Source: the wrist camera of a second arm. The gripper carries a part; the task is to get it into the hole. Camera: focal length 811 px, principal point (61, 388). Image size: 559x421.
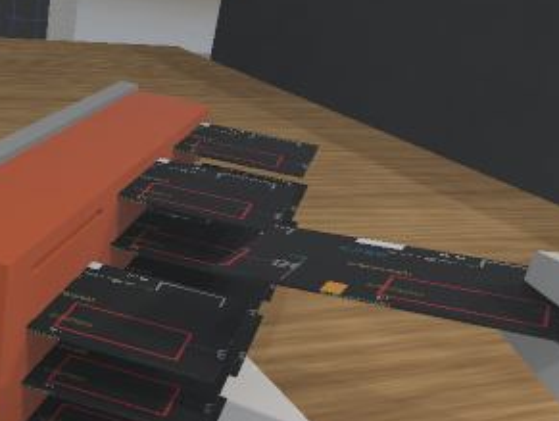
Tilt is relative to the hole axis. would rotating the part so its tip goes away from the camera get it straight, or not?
no
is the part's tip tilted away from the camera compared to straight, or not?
yes
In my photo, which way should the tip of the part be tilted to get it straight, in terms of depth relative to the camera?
Toward the camera
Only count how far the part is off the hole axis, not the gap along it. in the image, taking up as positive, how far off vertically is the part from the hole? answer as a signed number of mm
+9 mm
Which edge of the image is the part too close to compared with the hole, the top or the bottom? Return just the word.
top
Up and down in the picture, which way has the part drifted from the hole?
Up
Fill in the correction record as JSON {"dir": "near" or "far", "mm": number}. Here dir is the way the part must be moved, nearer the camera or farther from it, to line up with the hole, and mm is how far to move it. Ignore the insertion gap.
{"dir": "near", "mm": 7}
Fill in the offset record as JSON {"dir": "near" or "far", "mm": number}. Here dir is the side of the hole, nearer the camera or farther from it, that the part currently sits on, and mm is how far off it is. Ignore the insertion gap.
{"dir": "far", "mm": 7}
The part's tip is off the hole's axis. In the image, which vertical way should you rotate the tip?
Up
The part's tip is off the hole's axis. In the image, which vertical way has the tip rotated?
Down
